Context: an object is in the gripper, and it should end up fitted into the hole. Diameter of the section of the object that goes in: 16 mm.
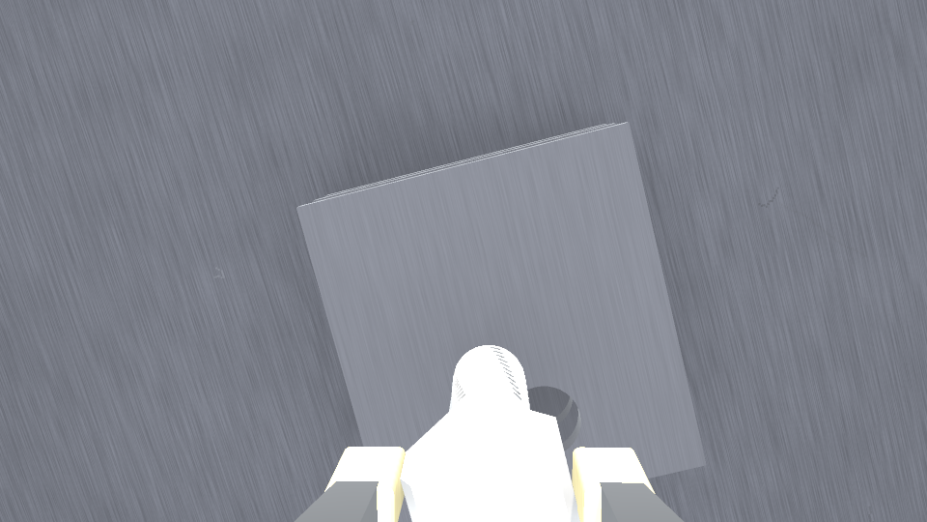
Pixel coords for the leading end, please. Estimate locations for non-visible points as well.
(488, 378)
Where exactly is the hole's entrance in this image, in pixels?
(543, 422)
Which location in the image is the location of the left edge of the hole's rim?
(506, 426)
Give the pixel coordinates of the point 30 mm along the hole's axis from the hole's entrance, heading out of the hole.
(553, 471)
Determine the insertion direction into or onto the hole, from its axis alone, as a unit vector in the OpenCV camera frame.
[0.02, -0.15, 0.99]
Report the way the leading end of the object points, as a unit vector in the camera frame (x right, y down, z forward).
[0.02, -0.18, 0.98]
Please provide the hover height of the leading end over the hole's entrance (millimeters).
11.8 mm
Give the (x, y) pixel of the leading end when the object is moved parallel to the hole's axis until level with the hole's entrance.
(488, 364)
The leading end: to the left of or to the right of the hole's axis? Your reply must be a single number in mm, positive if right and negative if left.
-11.2
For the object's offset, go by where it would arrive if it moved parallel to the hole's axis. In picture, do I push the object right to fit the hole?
Yes
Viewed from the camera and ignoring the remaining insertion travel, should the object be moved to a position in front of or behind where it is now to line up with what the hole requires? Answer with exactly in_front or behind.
behind
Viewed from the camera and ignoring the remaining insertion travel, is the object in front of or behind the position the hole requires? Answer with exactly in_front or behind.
in_front
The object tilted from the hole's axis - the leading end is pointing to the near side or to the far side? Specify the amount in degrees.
near side, 2 degrees
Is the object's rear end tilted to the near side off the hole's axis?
no
